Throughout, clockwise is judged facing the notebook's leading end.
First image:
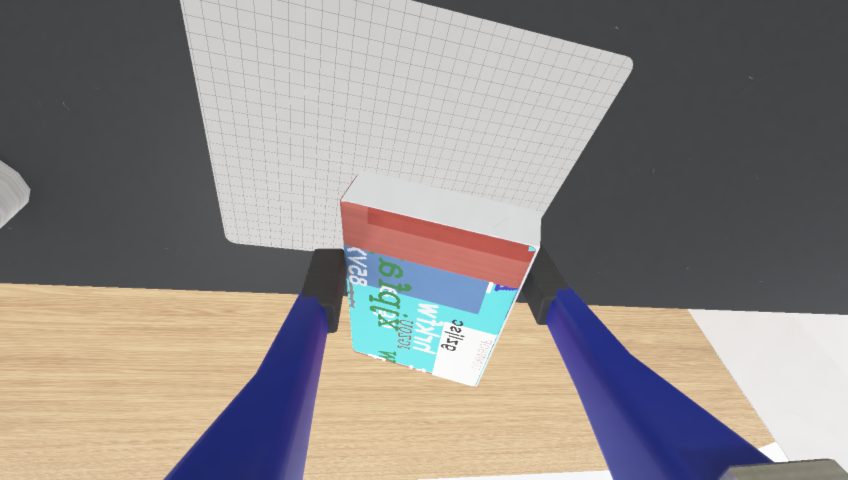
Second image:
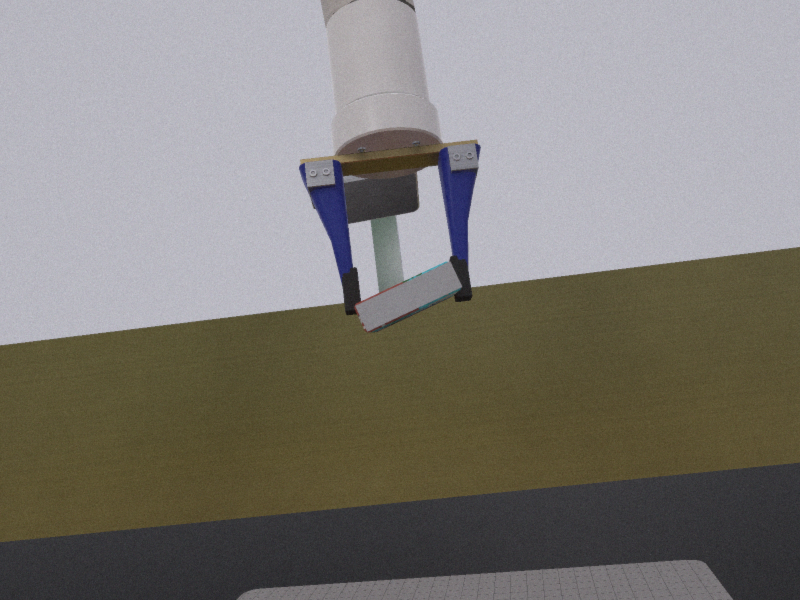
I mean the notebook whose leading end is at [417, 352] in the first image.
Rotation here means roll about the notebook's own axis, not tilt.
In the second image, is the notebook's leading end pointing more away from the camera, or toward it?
toward

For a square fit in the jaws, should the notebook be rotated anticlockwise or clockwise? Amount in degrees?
clockwise, 18 degrees
